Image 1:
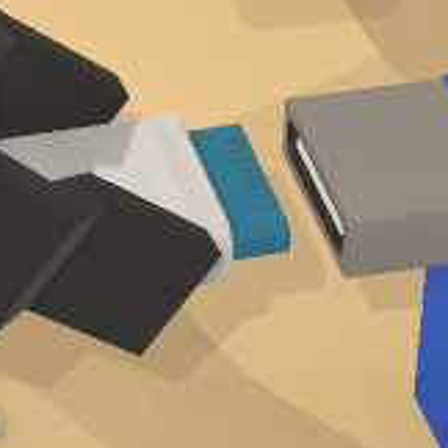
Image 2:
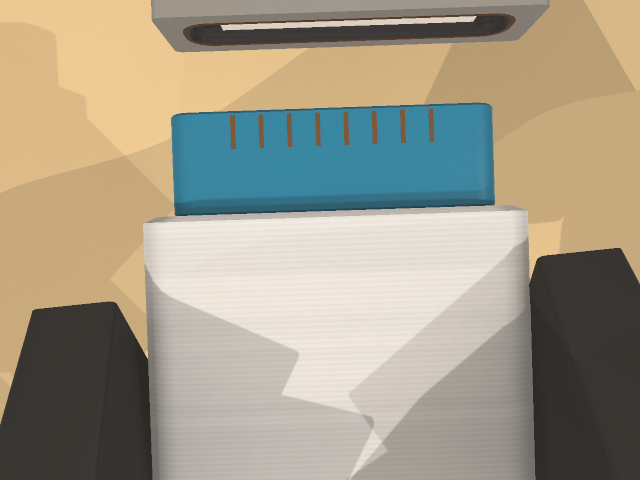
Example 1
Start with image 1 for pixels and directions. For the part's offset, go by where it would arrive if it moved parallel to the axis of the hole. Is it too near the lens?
No
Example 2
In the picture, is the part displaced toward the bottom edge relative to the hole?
No
